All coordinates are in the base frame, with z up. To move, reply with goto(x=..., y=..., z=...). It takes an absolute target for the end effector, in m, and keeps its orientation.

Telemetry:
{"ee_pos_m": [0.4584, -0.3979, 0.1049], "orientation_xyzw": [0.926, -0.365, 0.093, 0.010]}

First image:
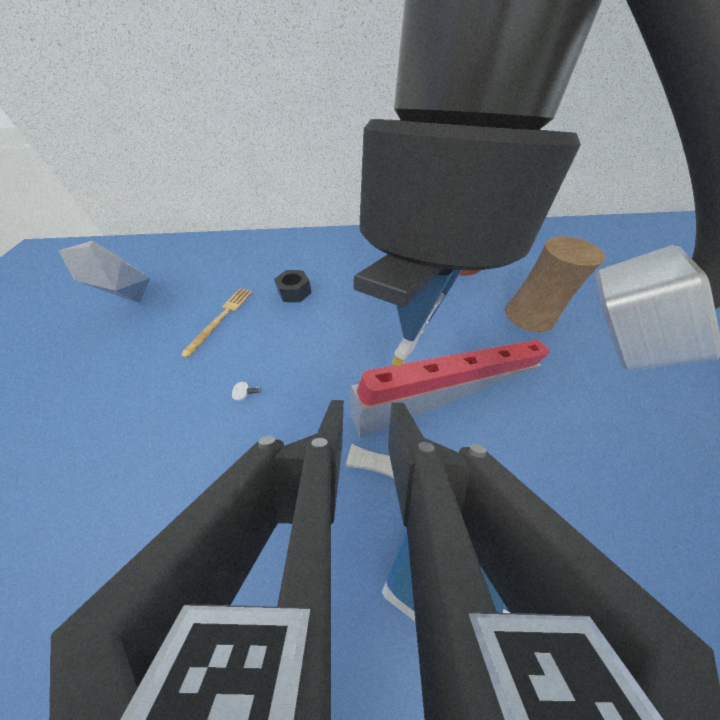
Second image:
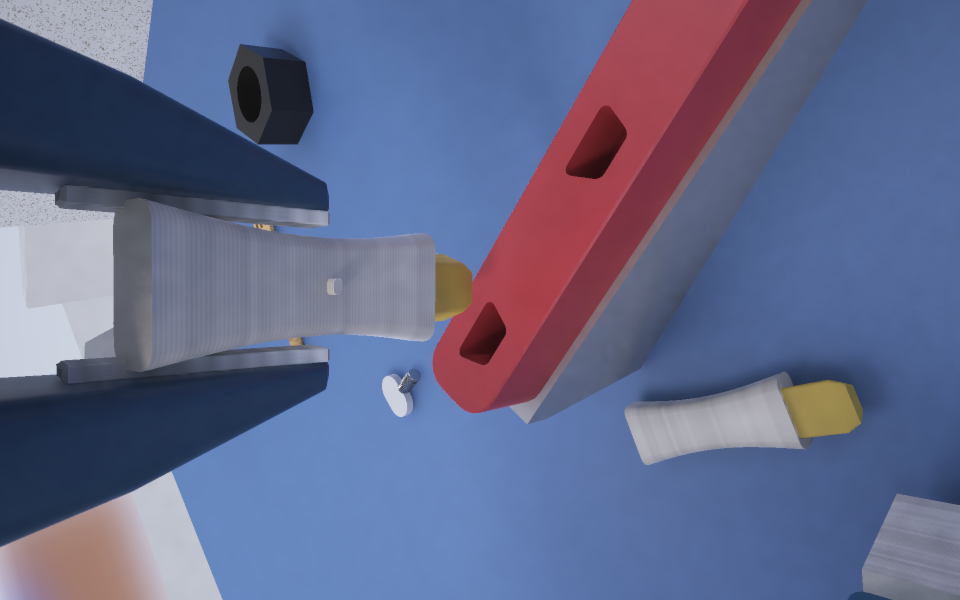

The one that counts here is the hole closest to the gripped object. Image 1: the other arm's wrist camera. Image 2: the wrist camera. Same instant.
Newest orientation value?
[0.926, -0.365, 0.093, 0.010]

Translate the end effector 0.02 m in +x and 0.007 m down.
goto(x=0.4784, y=-0.3979, z=0.0979)
